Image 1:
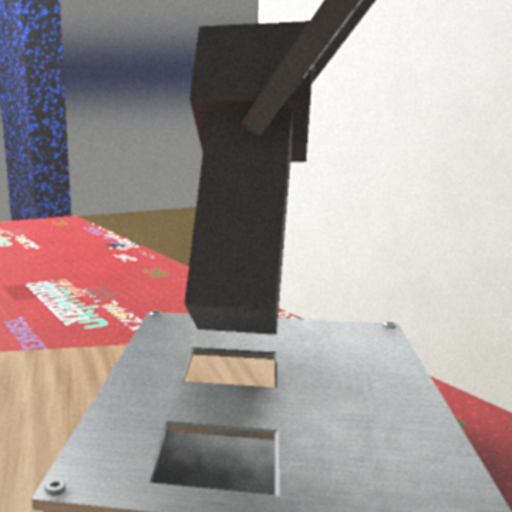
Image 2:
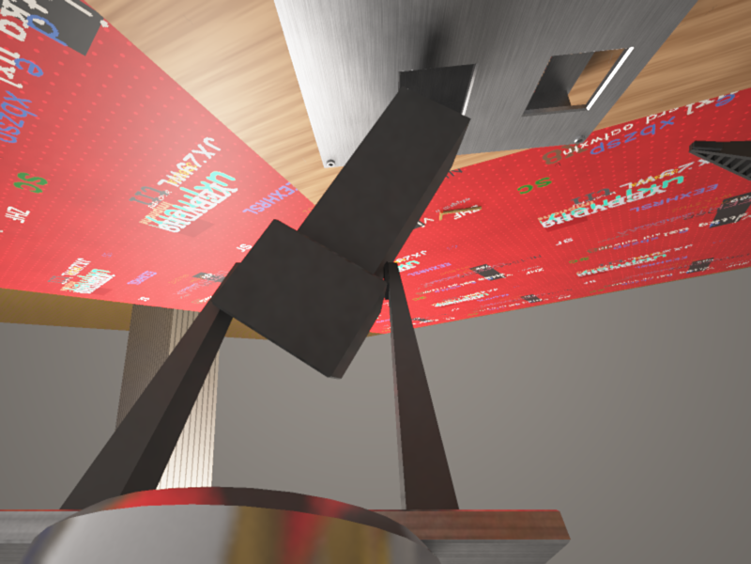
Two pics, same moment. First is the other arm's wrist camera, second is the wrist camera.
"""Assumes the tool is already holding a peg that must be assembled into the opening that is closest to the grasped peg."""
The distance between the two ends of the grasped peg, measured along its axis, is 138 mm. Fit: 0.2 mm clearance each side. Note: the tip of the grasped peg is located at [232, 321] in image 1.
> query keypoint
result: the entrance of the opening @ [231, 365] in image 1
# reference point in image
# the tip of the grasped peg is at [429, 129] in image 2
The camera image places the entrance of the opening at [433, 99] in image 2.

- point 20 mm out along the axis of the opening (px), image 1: [232, 323]
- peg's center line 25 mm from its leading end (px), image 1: [237, 269]
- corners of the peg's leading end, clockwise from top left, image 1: [185, 306], [273, 311], [275, 335], [197, 329]
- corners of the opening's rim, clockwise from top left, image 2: [400, 73], [476, 65], [460, 121], [398, 127]
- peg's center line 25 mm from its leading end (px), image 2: [407, 162]
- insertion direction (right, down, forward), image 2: [-0.07, -0.95, 0.30]
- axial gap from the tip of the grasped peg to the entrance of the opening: 20 mm
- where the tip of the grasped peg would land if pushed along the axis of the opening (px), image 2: [425, 100]
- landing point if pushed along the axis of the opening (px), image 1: [231, 361]

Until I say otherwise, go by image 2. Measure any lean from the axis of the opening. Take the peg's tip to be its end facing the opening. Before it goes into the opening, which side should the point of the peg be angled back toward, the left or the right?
It should be angled back toward the left.

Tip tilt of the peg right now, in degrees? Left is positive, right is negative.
-33°

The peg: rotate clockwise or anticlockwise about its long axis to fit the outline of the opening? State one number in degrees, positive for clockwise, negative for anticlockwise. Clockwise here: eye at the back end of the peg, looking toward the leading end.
-4

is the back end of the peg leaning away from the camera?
no

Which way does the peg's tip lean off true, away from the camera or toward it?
Away
